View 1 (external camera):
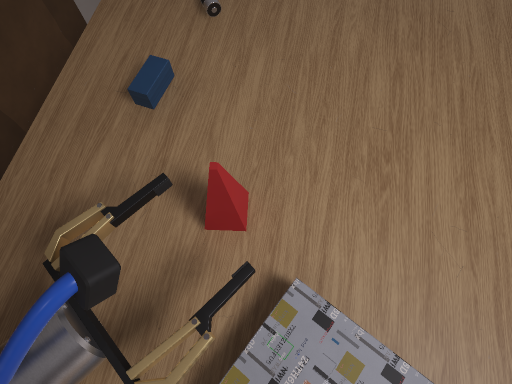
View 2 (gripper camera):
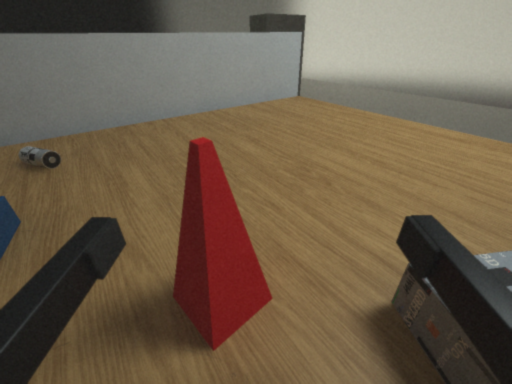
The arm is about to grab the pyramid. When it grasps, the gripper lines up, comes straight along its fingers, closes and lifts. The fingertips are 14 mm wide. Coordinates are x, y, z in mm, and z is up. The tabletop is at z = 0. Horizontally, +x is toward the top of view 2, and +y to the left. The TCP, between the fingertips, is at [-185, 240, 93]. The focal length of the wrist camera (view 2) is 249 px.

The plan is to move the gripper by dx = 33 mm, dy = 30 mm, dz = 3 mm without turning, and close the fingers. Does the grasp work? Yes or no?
No
